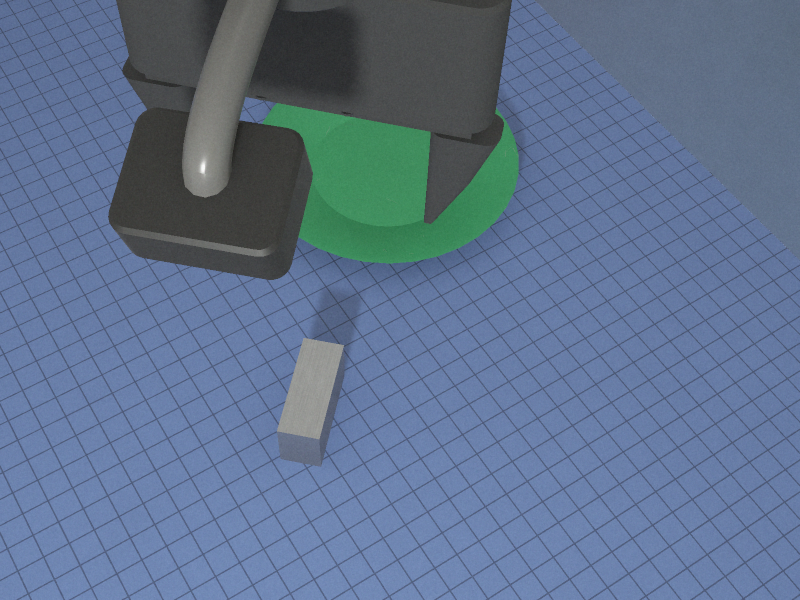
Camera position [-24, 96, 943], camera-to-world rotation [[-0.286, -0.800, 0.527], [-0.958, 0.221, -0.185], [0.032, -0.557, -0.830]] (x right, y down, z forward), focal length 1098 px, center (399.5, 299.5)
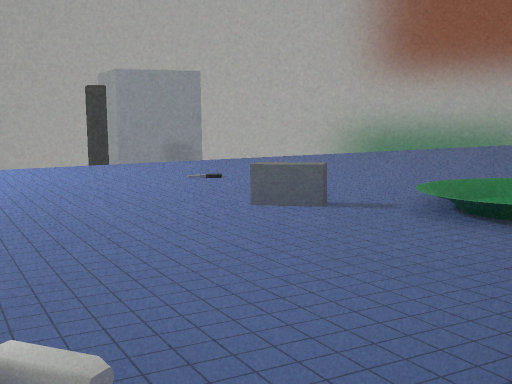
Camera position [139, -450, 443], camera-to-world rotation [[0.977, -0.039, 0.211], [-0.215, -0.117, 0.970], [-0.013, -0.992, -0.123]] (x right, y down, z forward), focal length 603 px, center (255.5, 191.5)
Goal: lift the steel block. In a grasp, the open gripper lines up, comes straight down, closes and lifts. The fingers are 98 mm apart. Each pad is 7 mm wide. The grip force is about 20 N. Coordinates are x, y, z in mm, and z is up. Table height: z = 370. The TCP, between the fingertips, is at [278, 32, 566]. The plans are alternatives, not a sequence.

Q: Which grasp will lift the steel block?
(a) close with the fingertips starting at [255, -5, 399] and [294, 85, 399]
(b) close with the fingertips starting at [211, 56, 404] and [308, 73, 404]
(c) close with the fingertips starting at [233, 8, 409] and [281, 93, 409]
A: (a)

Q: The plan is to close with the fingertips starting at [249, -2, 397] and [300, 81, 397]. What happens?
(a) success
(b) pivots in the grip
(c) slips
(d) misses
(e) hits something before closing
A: a

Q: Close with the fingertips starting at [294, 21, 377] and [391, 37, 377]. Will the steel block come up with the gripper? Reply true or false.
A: false

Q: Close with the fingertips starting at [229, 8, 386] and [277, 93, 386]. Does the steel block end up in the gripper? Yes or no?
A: Yes

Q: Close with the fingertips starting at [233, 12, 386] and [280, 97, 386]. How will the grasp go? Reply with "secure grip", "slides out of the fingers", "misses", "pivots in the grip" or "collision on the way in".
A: secure grip

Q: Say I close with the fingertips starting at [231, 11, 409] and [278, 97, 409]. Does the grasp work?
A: No.

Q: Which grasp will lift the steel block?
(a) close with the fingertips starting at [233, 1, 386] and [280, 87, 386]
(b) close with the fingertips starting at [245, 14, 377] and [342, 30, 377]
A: (a)

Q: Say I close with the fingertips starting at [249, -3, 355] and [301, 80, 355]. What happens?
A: A finger hits the table on the way in.

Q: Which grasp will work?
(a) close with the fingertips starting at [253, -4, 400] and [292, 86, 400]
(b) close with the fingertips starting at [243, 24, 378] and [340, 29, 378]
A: (a)
